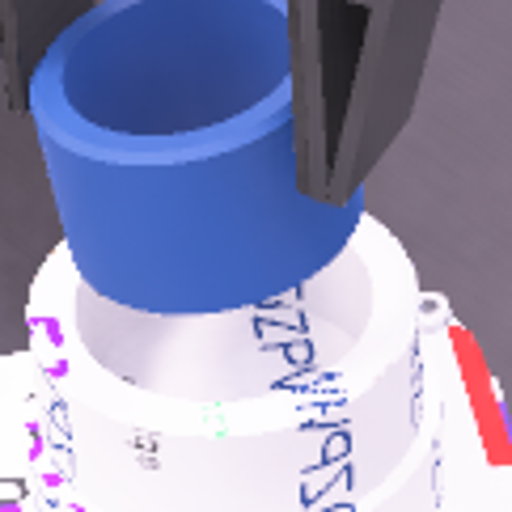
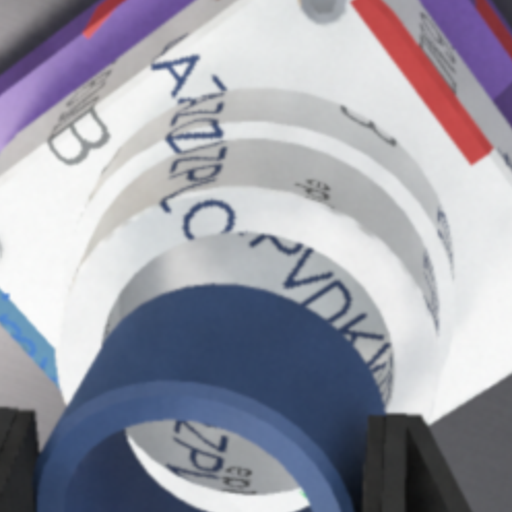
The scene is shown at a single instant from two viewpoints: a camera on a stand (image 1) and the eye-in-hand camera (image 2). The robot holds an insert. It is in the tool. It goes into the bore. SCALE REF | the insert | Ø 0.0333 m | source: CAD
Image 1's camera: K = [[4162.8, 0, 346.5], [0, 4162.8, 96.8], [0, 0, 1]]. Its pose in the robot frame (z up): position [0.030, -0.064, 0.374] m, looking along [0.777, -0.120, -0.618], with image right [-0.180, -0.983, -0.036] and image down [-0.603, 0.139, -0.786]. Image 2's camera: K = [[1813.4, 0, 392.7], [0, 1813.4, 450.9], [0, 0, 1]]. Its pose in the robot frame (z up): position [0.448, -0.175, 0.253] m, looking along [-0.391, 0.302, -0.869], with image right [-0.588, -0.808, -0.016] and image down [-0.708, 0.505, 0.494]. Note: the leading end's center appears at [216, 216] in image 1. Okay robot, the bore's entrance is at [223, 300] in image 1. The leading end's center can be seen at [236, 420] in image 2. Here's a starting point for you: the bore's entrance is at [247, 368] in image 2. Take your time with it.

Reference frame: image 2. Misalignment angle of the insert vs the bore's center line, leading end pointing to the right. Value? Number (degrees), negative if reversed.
6.5
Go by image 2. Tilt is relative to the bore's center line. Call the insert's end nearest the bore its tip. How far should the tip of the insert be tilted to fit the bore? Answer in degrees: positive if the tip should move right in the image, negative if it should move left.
-6.5°
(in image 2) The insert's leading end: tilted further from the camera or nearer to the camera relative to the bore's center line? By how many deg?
Nearer, 3.7 degrees
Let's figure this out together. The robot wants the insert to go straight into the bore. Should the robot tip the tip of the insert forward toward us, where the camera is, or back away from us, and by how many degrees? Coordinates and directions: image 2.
Back away from us, 3.7 degrees.
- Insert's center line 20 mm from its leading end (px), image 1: [182, 73]
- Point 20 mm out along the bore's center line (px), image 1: [213, 162]
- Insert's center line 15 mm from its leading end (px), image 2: [205, 495]
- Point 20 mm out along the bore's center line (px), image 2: [231, 455]
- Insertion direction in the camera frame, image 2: [0.02, -0.49, 0.87]
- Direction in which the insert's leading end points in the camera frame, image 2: [0.14, -0.52, 0.84]
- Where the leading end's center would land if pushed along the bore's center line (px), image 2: [246, 369]
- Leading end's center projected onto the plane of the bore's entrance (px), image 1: [222, 300]
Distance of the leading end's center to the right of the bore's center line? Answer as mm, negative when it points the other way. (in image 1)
-0.2
